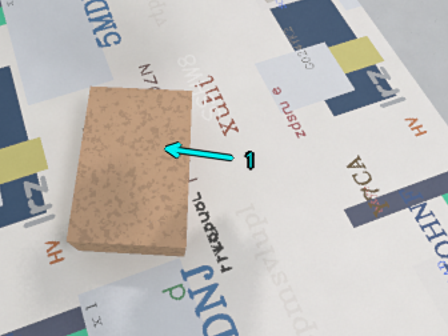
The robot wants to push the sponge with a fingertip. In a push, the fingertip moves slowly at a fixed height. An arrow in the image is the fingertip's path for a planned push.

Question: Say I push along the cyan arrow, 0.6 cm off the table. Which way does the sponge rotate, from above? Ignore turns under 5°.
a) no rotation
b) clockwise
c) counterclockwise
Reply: c
